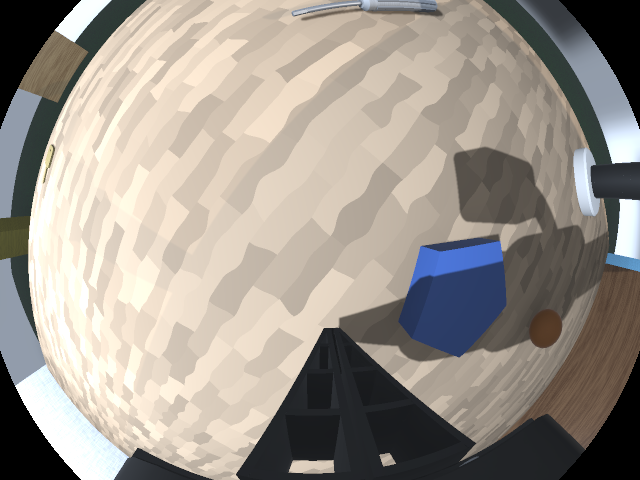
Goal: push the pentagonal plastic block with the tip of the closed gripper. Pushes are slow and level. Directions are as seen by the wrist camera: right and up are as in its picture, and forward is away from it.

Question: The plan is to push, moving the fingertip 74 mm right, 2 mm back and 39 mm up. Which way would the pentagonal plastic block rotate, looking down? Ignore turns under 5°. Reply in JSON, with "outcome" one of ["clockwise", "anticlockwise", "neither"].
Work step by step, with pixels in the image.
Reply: The push goes from (331, 339) to (463, 261).
In the image, it goes mostly right.
The center of mass is at (459, 296).
The push's line passes above the center of mass.
Pushing right, above the center of mass, turns it clockwise.
Answer: {"outcome": "clockwise"}

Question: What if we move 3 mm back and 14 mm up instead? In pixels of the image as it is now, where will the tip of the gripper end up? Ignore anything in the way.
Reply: (332, 316)

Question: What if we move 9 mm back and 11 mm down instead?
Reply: (331, 366)
